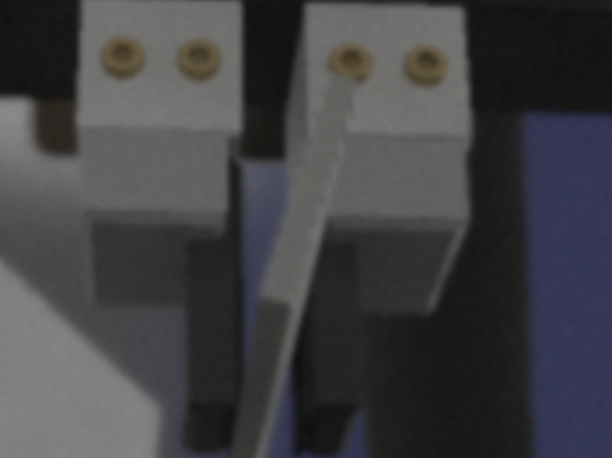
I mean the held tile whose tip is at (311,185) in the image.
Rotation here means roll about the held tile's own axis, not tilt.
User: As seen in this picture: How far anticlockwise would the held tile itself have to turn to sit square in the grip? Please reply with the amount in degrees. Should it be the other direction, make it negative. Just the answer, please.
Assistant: +16
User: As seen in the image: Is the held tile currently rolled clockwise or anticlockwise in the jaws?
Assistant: clockwise
